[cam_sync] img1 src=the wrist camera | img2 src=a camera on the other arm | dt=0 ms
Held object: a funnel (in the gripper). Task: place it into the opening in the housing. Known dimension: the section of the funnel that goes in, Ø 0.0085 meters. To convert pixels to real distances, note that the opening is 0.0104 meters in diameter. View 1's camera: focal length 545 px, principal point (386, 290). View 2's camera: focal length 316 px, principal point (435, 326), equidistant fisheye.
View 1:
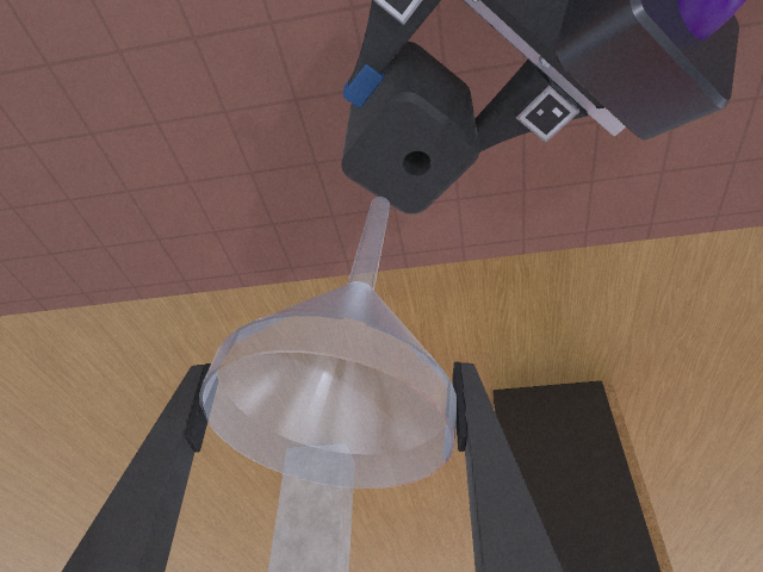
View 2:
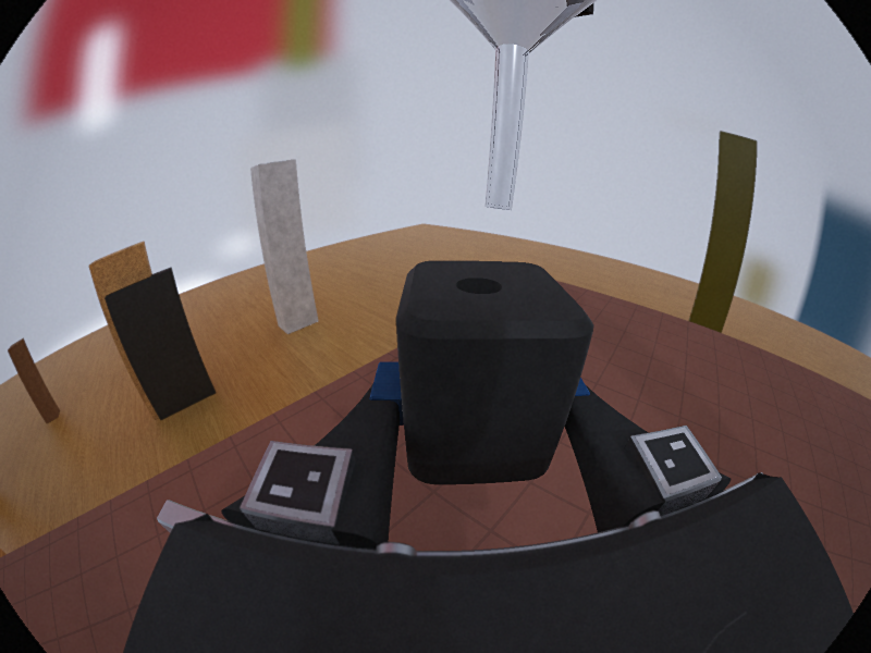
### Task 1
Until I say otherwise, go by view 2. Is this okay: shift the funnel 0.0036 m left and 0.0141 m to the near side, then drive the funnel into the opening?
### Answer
Not yet. Swing the funnel's back end 4 degrees left and 5 degrees to the near side, pivoting on its tip. Then make that move, and slide it straight in.
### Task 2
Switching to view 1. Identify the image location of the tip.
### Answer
(380, 204)
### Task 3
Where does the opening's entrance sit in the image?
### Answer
(417, 163)
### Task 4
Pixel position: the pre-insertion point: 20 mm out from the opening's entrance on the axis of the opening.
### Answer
(417, 195)
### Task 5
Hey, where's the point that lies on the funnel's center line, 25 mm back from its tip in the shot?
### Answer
(369, 250)
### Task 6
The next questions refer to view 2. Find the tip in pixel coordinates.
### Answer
(498, 208)
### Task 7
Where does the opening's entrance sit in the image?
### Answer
(478, 285)
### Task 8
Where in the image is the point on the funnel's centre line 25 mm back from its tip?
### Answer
(507, 113)
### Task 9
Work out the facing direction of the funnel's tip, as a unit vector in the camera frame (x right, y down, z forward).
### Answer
[-0.08, 0.91, 0.40]
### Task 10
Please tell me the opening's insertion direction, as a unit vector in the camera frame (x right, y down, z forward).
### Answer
[0.00, 0.88, 0.47]
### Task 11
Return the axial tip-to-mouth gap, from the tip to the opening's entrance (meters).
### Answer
0.0159 m
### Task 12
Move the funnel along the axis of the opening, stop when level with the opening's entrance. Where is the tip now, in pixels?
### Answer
(494, 268)
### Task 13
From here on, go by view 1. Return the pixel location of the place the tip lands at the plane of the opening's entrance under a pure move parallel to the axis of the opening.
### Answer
(382, 178)
